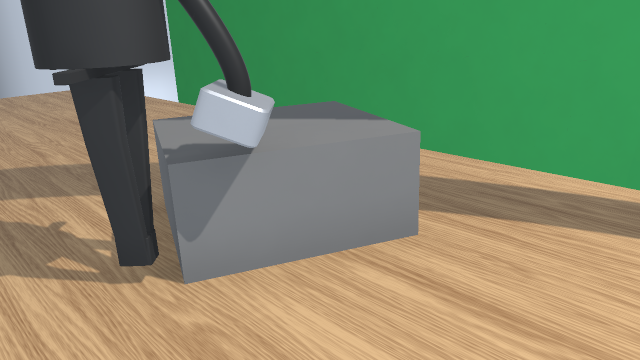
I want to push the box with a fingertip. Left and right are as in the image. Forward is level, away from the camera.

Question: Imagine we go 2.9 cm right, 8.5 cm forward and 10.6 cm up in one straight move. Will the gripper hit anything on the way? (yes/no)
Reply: yes
